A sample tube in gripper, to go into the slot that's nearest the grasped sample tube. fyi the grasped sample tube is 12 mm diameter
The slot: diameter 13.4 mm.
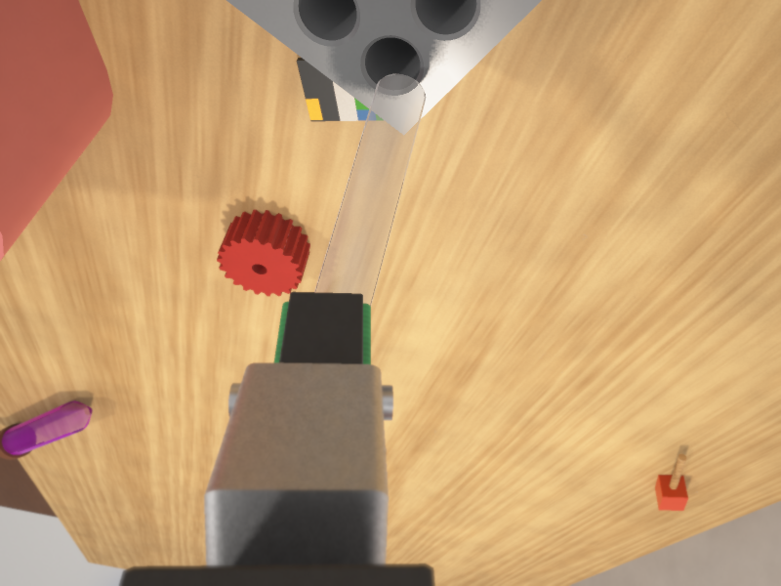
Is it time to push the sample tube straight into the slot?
No. Tilt the sample tube's back end 3.1° right and 20.5° to the near side, pivoting on its tip. Shift the sample tube 3.5 mm left and 1.7 mm to the near side. Then push it straight in.
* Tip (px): (402, 90)
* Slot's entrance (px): (392, 66)
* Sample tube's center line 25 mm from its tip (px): (376, 180)
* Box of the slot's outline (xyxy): [364, 39, 419, 92]
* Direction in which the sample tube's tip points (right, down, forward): [0.23, -0.92, 0.33]
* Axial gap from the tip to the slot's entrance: 5.9 mm
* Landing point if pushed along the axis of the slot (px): (404, 76)
